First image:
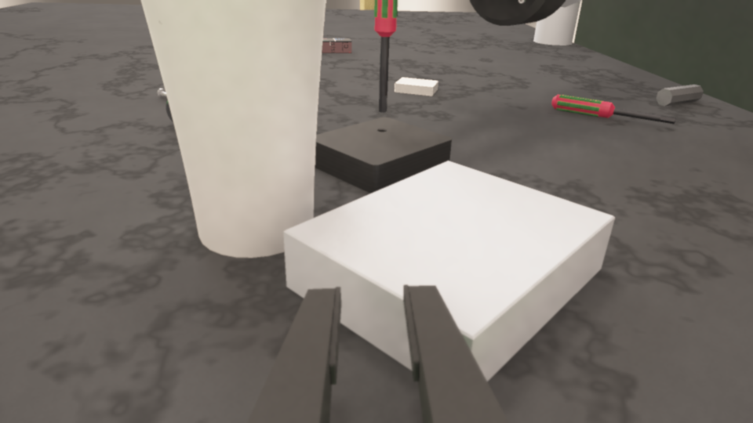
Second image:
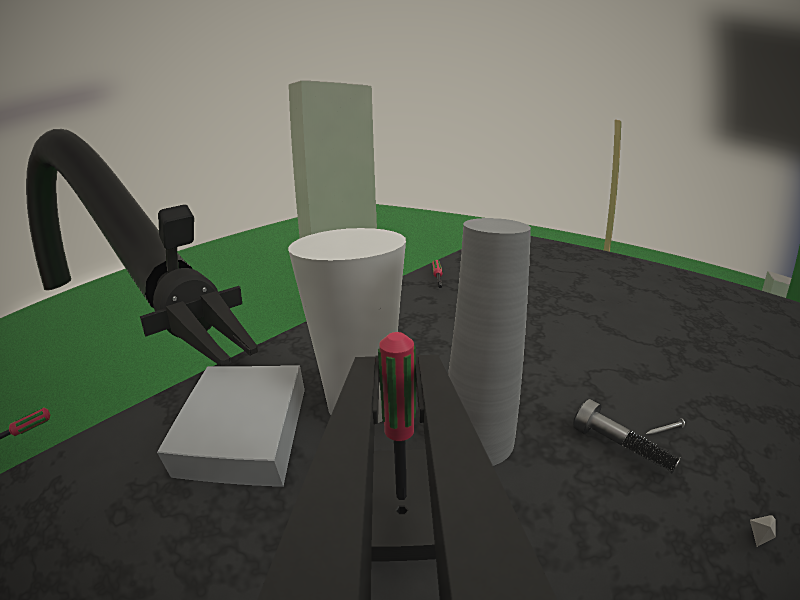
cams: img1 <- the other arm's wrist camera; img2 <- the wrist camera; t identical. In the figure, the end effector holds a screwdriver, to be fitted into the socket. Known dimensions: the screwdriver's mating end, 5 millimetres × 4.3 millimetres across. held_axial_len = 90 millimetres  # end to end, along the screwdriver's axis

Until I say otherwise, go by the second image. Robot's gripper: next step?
It's lined up and straight, so push it straight in.

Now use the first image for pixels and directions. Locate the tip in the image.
(382, 111)

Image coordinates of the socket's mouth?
(382, 130)

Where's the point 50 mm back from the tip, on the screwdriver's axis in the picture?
(385, 22)

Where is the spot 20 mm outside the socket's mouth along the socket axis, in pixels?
(383, 97)

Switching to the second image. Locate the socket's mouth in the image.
(402, 509)

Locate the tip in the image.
(401, 496)

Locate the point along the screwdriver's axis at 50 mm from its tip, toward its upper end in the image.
(399, 422)

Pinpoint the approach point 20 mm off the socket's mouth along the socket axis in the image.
(401, 486)

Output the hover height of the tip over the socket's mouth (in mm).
11.5 mm

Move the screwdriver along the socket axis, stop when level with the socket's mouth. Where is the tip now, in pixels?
(402, 509)

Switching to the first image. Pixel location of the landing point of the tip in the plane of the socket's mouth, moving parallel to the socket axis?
(382, 130)

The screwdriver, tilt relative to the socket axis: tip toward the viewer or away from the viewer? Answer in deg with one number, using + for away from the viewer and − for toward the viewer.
0

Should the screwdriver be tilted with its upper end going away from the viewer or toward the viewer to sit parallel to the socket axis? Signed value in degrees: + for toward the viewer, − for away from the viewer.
0
